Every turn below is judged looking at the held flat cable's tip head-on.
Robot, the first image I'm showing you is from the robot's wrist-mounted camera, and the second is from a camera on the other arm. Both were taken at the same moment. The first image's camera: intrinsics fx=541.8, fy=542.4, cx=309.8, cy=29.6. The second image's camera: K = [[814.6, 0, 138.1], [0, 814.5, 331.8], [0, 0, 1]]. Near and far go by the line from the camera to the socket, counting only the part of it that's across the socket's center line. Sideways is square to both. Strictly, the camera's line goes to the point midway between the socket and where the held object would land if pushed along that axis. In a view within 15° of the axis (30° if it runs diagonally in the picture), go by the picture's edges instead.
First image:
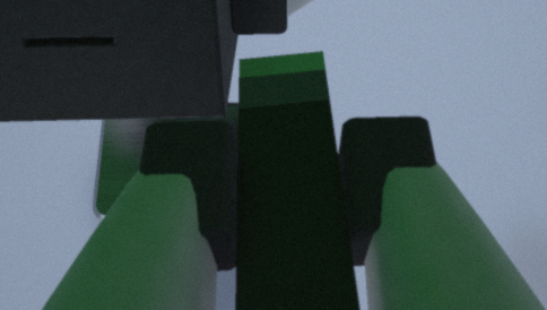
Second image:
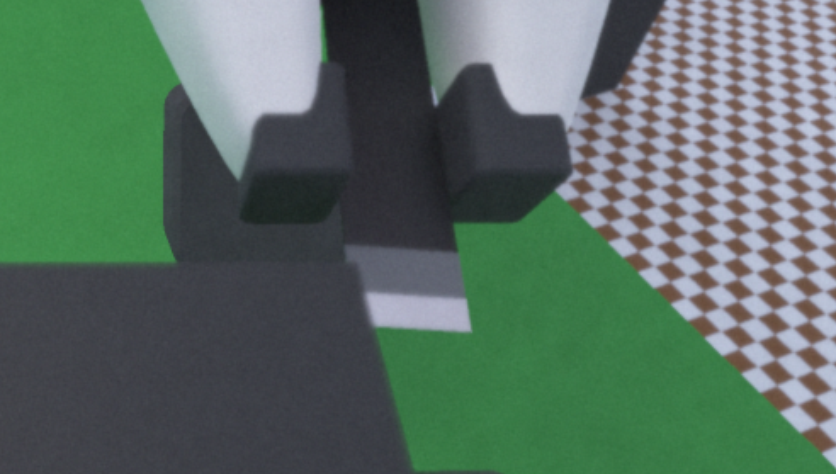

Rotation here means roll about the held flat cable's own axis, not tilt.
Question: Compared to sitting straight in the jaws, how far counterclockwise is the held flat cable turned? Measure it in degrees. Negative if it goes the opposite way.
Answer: -4
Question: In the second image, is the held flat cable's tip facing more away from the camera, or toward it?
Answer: toward
